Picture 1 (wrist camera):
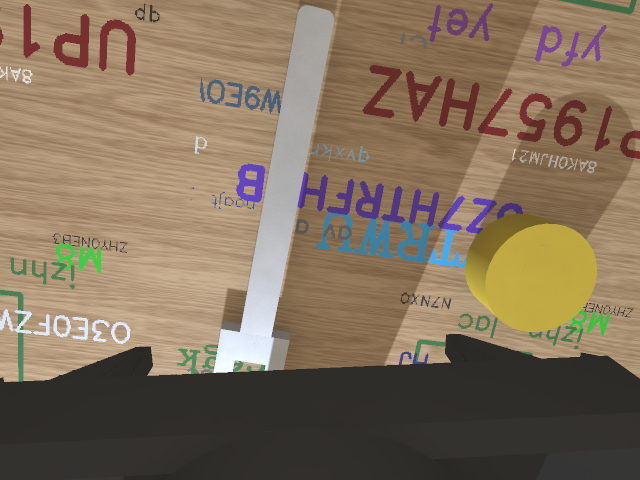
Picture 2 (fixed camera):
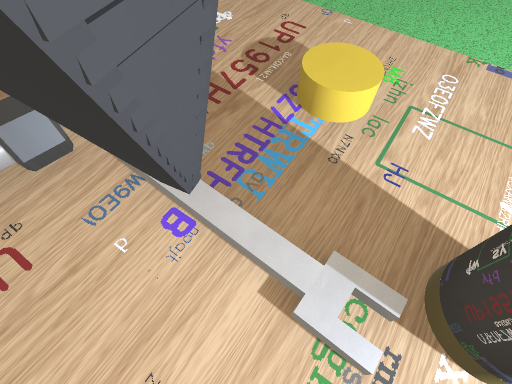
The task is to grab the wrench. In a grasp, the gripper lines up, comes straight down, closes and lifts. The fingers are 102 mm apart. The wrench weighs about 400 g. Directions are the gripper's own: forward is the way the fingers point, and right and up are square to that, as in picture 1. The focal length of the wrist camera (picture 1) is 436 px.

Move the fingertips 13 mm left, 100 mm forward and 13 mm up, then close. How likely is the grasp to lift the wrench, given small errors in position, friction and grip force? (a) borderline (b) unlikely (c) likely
a
